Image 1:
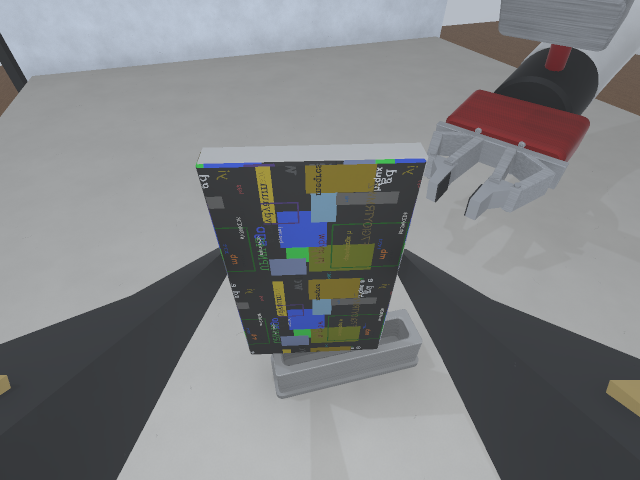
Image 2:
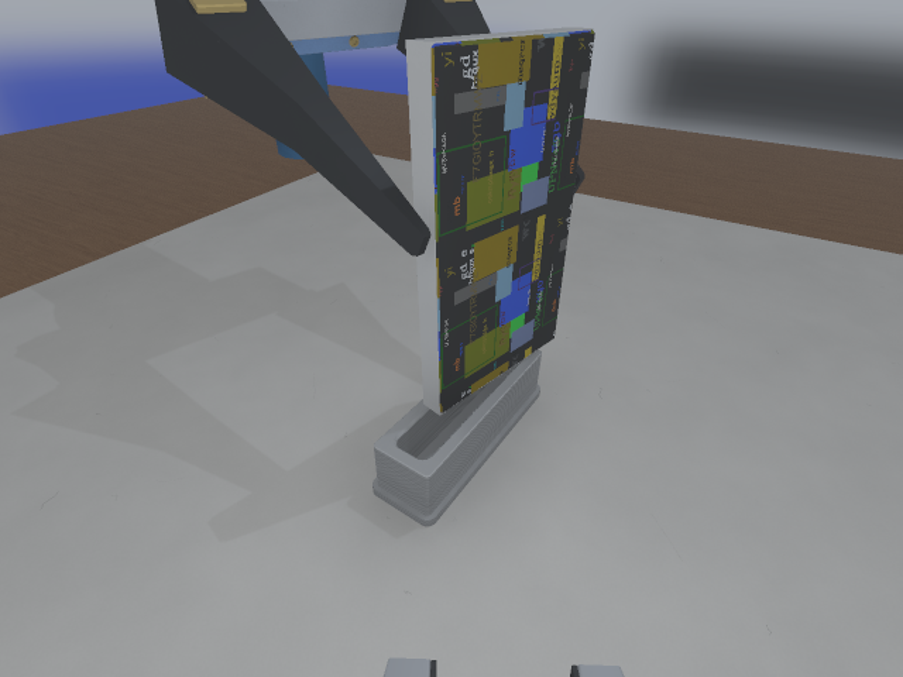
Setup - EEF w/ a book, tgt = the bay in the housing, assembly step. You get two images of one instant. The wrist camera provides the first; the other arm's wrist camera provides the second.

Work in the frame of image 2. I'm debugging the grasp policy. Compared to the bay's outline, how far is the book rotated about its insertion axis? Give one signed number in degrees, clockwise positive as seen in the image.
11°
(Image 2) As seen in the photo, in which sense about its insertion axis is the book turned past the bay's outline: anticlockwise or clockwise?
clockwise
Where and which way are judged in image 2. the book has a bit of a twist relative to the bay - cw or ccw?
cw
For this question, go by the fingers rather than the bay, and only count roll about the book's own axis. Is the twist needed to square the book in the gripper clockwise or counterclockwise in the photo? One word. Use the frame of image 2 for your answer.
clockwise
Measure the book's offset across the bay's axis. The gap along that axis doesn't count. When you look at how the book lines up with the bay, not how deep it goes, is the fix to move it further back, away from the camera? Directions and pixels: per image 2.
No
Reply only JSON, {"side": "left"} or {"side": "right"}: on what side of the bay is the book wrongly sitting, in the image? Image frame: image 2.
{"side": "right"}
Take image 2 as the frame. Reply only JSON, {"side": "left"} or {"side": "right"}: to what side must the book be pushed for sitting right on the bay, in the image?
{"side": "left"}
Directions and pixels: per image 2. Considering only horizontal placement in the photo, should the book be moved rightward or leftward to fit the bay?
It should be moved leftward.
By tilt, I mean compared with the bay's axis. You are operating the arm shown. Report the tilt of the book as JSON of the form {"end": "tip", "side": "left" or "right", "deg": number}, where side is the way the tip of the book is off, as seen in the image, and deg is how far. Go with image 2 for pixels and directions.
{"end": "tip", "side": "right", "deg": 2}
